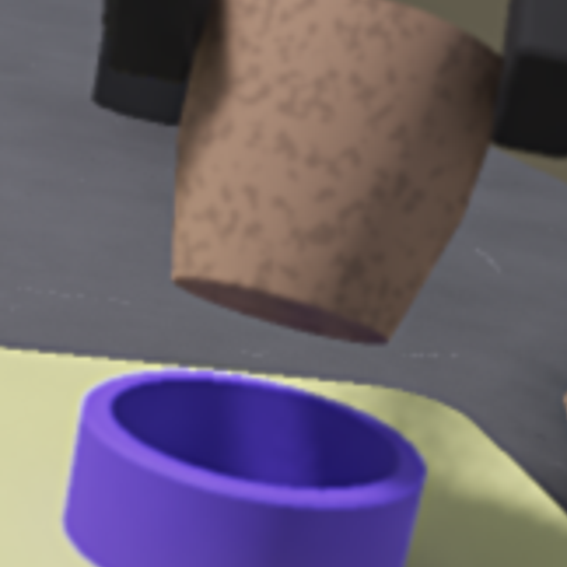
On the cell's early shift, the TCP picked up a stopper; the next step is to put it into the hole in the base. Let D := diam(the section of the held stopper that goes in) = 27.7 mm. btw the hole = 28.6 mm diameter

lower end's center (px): (279, 311)
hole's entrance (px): (254, 430)
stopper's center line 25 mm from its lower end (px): (355, 55)
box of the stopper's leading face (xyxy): [172, 276, 388, 344]
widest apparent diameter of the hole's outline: 296 px
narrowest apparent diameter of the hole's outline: 97 px
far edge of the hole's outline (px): (263, 386)
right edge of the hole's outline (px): (400, 460)
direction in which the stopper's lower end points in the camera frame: [-0.29, 0.96, -0.04]
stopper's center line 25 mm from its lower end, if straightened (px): (336, 41)
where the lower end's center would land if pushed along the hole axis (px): (253, 438)
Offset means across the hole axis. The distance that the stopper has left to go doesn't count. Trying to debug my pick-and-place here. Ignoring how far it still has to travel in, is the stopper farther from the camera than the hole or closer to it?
Closer
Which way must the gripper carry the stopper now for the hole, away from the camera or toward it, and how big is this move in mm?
Away from the camera, 2.3 mm.
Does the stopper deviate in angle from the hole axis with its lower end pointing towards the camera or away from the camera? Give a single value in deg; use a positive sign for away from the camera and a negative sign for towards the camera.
-23
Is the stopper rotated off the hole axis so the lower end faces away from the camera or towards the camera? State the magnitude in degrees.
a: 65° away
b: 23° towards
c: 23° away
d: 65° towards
b
